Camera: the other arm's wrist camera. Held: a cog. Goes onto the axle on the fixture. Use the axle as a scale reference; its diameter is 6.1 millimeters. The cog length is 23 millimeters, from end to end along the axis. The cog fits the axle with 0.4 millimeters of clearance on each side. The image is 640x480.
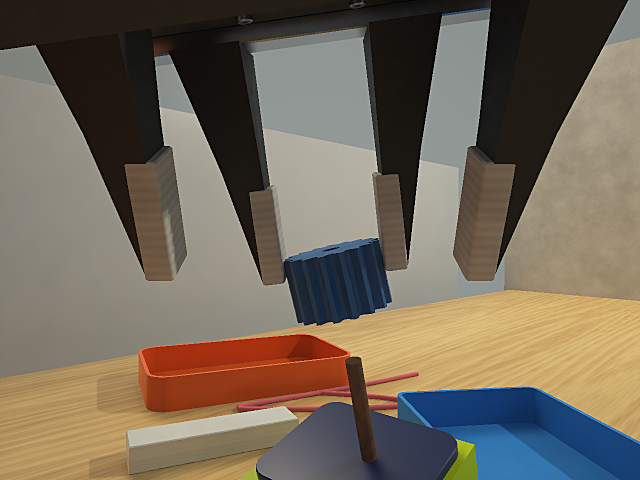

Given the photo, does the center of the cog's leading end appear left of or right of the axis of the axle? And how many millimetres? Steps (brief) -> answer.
Leading end at x=344, y=309, axle at x=353, y=360
Gap along the axis ≈ 19.1 mm
Pushed straight on, it lands at x=352, y=356
Its miss has a component of 0.2 px left
Scale that way ≈ 2.68 px/mm
Offset = 0.2 / 2.68 = 0.1 mm
So: left, 0.1 mm

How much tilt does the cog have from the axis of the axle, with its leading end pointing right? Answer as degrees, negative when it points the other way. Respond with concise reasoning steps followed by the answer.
Leading end at x=344, y=309
20 mm back along its center line: x=332, y=256
If it were straight, that would be at x=335, y=257
The difference has a component of 3.5 px left
At about 2.76 px/mm, that's 3.5 / 2.76 = 1.3 mm
Its back end leans asin(1.3 / 20) = 4° that way, so its leading end points right
So: +4

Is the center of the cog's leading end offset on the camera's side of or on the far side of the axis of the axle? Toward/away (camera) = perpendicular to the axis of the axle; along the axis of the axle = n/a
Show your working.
Leading end at x=344, y=309, axle at x=353, y=360
Gap along the axis ≈ 19.1 mm
Pushed straight on, it lands at x=352, y=356
Its miss has a component of 3.8 px away from the camera
Scale that way ≈ 1.24 px/mm
Offset = 3.8 / 1.24 = 3.1 mm
So: far side

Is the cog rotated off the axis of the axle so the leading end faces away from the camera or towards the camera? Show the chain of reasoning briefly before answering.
If it were straight, the cog would be seen about 69° from end-on
It's seen about 77° from end-on
Its back end leans 77 - 69 = 8° away from the camera, so its leading end points towards the camera
So: towards

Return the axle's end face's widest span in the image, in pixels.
16 px

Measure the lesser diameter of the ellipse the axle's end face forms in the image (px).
8 px

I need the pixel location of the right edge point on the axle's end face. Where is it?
x=361, y=358

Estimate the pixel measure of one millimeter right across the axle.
2.7
